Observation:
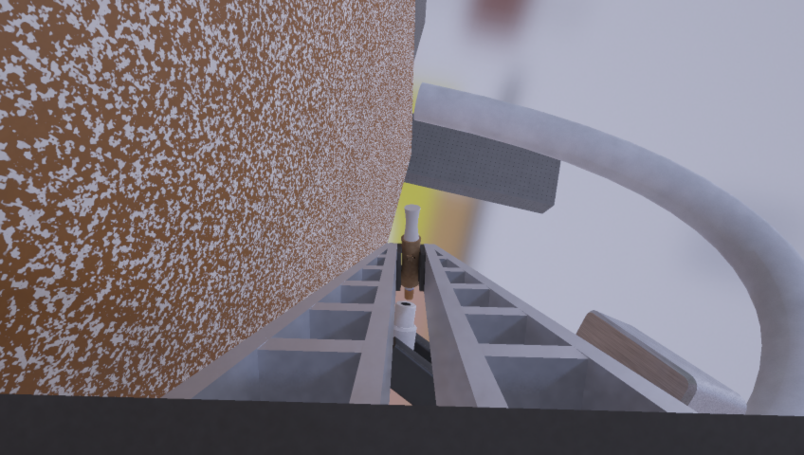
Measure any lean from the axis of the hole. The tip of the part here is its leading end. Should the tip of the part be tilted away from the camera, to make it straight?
No
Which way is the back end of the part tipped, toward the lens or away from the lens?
Toward the lens
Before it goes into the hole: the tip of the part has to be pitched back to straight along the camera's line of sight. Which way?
Toward the lens
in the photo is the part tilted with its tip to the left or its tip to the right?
right
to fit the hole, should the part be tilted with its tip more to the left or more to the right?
left
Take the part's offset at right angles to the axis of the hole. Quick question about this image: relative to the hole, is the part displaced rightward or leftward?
It's displaced rightward.
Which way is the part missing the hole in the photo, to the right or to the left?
It's missing it to the right.
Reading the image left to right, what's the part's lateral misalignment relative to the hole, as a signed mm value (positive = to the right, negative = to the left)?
+0.8 mm
